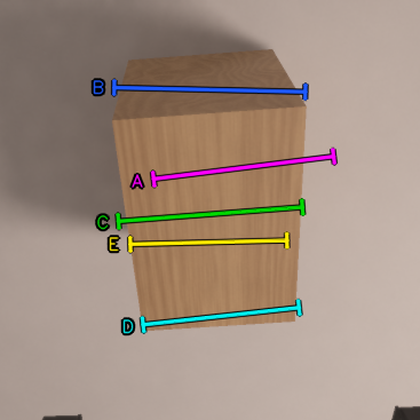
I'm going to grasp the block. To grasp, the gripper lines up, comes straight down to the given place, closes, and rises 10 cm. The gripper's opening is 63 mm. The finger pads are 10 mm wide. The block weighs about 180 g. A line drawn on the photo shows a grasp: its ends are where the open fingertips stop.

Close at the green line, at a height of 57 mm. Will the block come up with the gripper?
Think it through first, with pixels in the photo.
Open fingertips: (118, 221) and (302, 207)
Way in: clear.
The fingers overlap it by 11 mm from their tips.
Width at the pads: 55 mm
Once gripped, the pads press on it head-on.
Weight: about 180 g
Center of mass: (209, 186), 2 mm horizontally from the middle of where it's gripped
The pads can hold that.
Answer: Yes.
